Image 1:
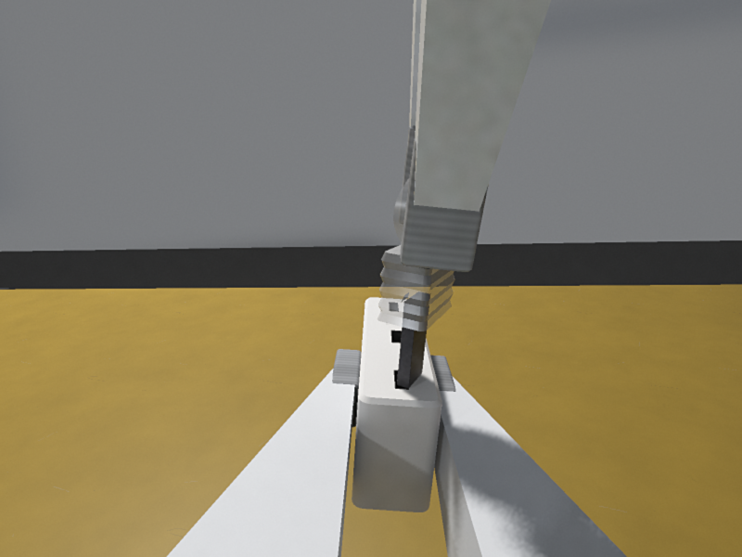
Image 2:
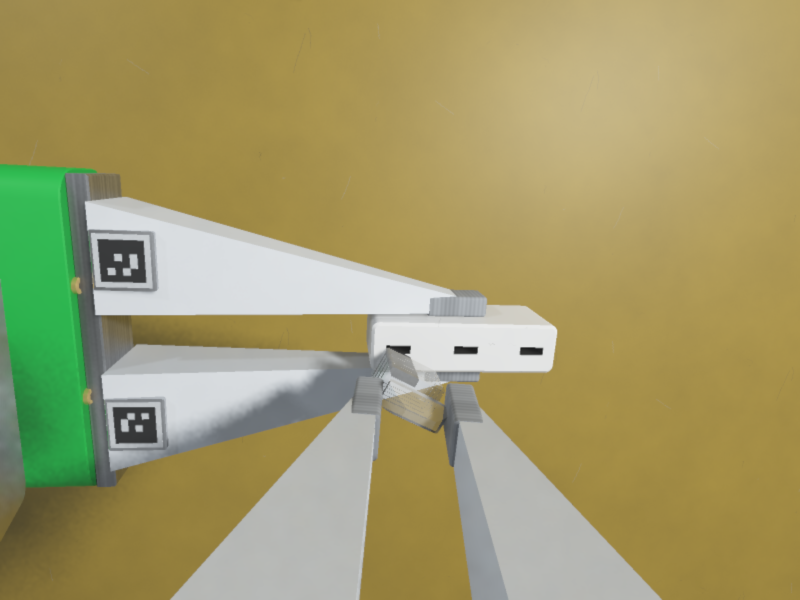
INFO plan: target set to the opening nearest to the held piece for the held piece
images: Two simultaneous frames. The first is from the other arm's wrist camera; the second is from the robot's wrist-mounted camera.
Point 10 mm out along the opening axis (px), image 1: [405, 334]
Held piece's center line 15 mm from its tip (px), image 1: [416, 310]
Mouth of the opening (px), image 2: [398, 349]
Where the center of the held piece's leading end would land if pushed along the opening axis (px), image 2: [398, 355]
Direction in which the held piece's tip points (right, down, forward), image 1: [-0.06, 0.96, 0.28]
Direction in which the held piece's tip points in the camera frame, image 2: [-0.11, -0.24, 0.96]
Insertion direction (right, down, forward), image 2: [-0.11, -0.24, 0.96]
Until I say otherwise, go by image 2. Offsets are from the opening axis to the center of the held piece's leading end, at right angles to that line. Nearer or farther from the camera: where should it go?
nearer
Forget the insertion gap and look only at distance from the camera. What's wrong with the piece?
Too far from the camera.
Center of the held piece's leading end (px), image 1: [409, 379]
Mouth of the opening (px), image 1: [401, 379]
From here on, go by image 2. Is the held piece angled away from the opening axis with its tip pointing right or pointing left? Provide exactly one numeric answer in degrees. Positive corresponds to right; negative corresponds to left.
0
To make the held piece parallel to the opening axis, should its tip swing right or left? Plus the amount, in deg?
0°
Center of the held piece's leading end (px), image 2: [398, 355]
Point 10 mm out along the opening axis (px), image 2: [402, 361]
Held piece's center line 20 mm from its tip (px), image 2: [406, 381]
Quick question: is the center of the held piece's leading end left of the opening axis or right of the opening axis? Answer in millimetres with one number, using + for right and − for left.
-0.6
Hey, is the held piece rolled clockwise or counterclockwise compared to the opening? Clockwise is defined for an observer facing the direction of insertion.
Clockwise
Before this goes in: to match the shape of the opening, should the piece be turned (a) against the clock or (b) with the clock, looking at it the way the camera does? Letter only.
a
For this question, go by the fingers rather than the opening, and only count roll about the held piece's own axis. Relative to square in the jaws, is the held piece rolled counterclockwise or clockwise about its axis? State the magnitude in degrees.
25° clockwise
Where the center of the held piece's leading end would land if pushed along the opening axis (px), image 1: [409, 380]
